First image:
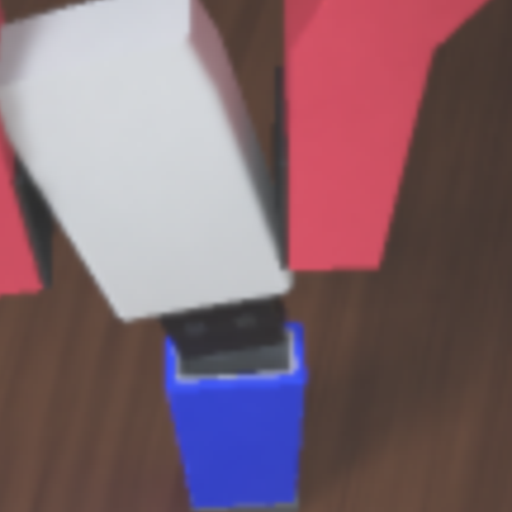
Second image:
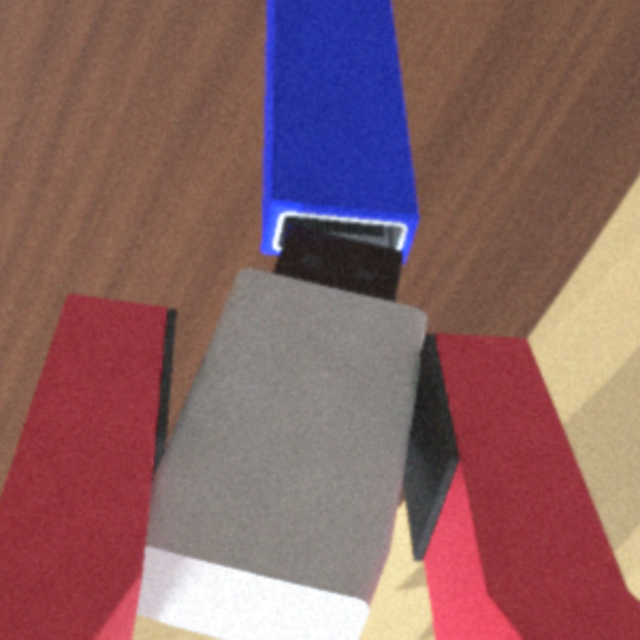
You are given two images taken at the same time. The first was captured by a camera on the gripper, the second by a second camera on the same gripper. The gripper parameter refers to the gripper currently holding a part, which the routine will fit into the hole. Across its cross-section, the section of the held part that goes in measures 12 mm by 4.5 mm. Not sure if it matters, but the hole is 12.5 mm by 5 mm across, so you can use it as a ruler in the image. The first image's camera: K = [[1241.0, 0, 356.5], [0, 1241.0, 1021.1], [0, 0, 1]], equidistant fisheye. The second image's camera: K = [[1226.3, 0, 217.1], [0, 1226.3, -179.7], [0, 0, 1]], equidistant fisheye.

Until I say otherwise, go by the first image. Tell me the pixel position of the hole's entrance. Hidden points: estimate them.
[234, 354]
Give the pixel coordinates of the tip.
[233, 336]
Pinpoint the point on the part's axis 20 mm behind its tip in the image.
[183, 229]
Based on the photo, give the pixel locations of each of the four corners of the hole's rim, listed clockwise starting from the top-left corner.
[177, 338], [290, 332], [292, 371], [178, 378]
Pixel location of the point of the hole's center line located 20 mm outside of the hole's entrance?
[229, 278]
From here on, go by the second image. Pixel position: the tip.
[342, 254]
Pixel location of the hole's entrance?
[339, 237]
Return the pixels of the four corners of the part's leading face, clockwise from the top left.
[289, 222], [405, 249], [395, 284], [281, 257]
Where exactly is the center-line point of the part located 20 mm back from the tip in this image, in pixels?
[310, 375]
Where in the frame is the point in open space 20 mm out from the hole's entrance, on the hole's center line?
[346, 388]
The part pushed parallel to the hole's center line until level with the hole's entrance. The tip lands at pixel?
[341, 231]
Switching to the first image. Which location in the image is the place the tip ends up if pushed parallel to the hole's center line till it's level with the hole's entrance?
[234, 347]
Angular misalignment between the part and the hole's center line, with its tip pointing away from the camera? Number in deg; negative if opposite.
-11
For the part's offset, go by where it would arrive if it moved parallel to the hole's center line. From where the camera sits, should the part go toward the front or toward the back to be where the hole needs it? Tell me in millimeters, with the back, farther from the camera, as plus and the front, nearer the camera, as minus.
-0.9 mm
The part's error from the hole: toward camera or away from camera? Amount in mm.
Away from camera, 0.9 mm.
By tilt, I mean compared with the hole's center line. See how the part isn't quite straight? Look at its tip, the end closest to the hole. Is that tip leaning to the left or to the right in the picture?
Right
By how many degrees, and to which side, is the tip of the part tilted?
12° to the right
